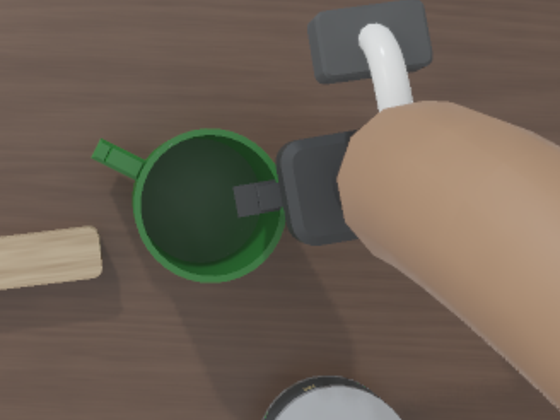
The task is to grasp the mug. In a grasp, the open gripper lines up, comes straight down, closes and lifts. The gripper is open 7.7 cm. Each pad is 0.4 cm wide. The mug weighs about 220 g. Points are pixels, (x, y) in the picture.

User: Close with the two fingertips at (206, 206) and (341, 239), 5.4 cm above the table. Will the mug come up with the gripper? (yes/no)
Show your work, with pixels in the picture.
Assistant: Way in: clear.
The fingers overlap it by 3.2 cm from their tips.
Width at the pads: 0.3 cm
Once gripped, the pads press on it head-on.
Weight: about 220 g
Center of mass: (194, 197), 4.5 cm horizontally from the middle of where it's gripped
The pads can hold that.
Answer: yes
